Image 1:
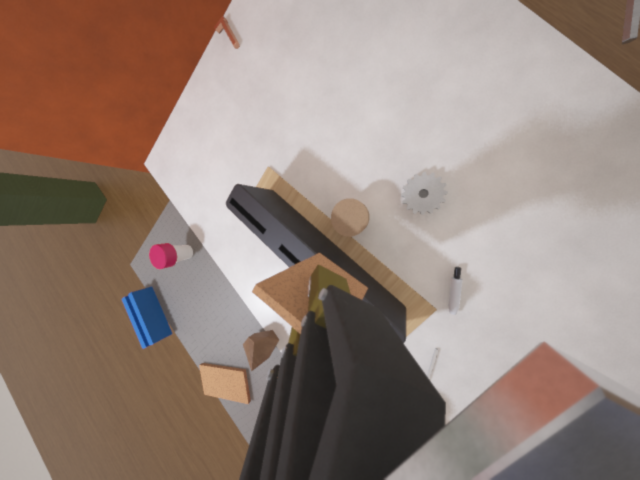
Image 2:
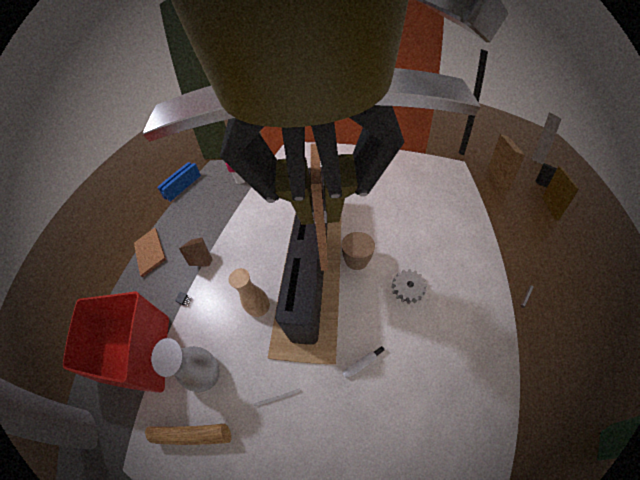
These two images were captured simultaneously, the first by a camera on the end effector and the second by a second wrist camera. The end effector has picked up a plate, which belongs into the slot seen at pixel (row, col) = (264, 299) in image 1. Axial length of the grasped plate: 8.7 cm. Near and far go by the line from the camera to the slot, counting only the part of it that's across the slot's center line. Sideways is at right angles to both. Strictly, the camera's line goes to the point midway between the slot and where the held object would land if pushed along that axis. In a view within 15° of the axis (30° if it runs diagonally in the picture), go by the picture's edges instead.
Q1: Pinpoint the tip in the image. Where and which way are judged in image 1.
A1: (341, 272)

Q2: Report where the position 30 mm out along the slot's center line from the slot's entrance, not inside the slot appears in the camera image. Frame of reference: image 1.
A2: (281, 272)

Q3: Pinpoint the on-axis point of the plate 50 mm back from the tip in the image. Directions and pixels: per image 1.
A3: (319, 293)

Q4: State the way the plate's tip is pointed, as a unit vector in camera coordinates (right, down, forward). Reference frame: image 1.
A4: [0.35, -0.12, 0.93]

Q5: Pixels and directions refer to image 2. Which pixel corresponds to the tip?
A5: (323, 246)

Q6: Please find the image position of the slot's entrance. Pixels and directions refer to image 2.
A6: (303, 220)

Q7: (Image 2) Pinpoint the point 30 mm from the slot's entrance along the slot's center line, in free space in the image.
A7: (299, 197)

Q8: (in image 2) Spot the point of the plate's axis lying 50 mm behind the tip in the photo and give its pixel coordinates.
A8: (319, 204)

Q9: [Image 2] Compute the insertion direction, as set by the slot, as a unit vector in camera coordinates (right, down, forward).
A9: [0.06, 0.64, 0.76]

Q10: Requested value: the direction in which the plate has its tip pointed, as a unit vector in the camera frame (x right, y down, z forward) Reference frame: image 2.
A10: [0.07, 0.63, 0.77]

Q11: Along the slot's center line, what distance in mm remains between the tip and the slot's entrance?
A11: 0.5 mm

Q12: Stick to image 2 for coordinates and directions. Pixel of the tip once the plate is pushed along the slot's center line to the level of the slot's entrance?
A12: (323, 247)

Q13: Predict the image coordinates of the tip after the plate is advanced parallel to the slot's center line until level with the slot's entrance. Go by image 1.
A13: (341, 272)

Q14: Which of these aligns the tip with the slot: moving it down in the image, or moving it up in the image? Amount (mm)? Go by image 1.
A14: Up, 24.7 mm

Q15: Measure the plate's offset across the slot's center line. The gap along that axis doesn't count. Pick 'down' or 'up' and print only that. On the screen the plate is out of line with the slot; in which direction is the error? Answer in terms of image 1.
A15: down

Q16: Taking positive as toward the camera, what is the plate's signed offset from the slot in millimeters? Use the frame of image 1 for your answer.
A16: +30.6 mm

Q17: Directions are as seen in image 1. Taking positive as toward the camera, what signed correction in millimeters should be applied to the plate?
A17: -30.6 mm

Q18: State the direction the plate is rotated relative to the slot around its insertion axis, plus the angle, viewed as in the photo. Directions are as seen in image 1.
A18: counterclockwise, 6°

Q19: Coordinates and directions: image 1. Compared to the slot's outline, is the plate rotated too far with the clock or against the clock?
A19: against

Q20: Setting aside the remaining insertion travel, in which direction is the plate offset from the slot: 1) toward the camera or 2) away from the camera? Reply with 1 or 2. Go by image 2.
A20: 1

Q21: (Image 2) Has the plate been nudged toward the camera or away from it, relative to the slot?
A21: Toward it
